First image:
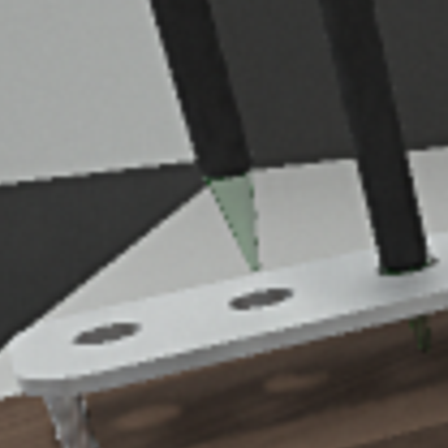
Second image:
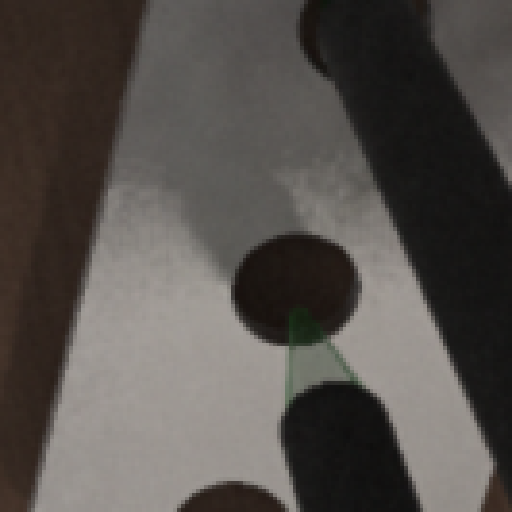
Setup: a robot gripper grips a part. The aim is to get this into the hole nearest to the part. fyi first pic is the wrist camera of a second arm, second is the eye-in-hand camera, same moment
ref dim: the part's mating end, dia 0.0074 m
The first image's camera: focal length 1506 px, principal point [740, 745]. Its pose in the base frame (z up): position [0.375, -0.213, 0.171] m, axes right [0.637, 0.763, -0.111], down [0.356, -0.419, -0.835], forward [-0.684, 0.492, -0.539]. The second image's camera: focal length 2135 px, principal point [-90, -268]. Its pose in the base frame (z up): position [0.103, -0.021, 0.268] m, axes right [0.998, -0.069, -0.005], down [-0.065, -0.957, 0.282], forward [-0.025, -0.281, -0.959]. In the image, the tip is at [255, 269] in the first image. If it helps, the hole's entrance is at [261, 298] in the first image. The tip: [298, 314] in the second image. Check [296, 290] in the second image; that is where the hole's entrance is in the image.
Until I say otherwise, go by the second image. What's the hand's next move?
It's lined up and straight, so guide it straight in.
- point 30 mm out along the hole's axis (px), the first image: [206, 105]
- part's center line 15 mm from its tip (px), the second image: [332, 421]
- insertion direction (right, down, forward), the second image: [0.01, -0.28, 0.96]
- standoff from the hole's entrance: 4.5 mm
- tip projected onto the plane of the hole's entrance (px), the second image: [289, 285]
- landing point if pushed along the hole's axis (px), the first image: [263, 297]
